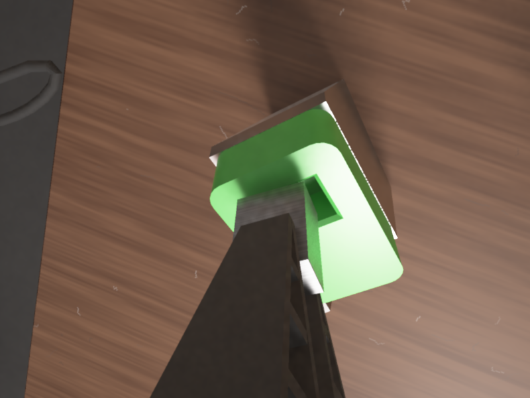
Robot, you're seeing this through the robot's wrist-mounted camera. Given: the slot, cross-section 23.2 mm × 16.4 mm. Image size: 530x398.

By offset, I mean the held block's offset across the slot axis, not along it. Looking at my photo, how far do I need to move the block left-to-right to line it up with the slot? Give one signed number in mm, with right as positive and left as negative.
+4 mm

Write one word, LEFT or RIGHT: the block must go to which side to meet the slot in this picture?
RIGHT

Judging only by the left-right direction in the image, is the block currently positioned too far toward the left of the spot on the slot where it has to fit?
Yes

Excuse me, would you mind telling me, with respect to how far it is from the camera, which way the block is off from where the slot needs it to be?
Too near the camera

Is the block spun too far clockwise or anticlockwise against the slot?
clockwise

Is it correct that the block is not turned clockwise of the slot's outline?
No

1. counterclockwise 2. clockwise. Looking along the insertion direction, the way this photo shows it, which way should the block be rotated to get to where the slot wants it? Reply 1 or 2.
1
